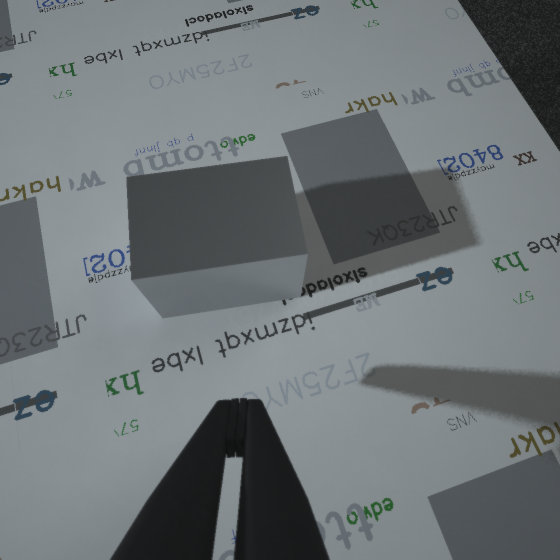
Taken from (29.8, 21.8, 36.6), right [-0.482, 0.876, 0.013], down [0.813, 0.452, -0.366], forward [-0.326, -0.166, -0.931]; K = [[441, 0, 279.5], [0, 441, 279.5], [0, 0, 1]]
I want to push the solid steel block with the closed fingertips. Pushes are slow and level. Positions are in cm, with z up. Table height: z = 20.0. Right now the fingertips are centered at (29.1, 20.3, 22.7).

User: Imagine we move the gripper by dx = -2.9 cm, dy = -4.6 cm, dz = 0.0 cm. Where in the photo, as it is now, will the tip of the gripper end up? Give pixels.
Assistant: (167, 260)

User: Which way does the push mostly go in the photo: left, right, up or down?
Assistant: up

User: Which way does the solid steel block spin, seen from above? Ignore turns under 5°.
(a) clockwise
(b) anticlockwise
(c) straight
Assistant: a

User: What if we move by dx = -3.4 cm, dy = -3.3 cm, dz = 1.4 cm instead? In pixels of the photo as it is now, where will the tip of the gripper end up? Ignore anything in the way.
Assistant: (200, 249)

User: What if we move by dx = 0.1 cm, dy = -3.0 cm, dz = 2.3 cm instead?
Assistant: (135, 345)

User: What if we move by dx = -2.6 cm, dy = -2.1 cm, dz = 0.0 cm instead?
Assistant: (224, 301)
